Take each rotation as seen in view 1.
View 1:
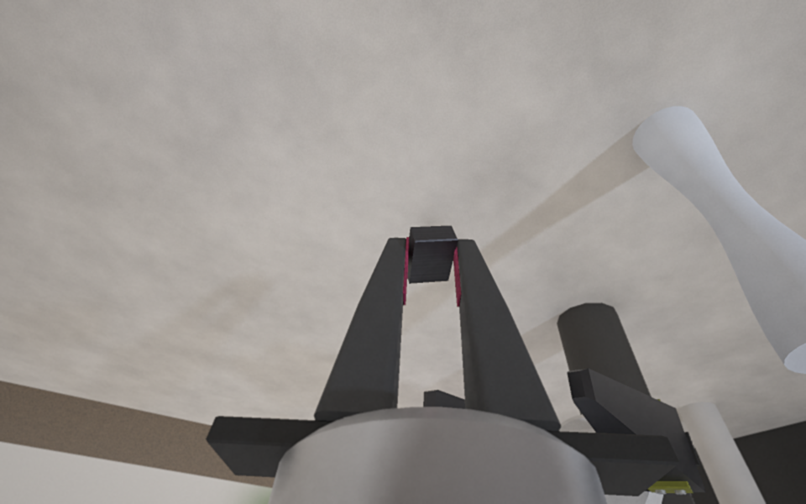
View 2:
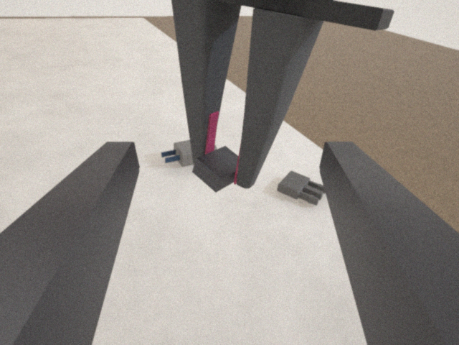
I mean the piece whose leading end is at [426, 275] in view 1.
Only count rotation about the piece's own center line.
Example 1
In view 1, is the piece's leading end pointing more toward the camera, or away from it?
Away
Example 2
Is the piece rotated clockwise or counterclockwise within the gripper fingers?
Counterclockwise
